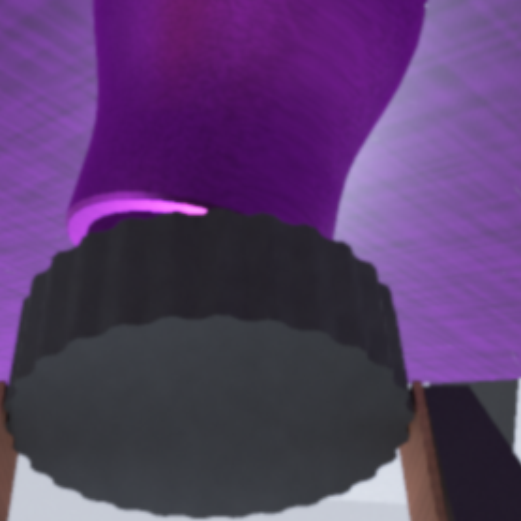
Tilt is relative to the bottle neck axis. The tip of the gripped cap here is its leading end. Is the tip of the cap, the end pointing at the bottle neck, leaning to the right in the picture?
No

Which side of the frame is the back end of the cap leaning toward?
Right

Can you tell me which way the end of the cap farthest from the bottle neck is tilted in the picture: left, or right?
Right

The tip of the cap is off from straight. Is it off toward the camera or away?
away

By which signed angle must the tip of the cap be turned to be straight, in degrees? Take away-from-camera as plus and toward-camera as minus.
-18°

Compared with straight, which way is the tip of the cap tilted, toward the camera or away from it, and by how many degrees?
Away from the camera, 18°

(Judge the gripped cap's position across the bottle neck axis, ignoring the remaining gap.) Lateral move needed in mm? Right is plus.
-4.7 mm

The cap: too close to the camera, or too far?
Too close
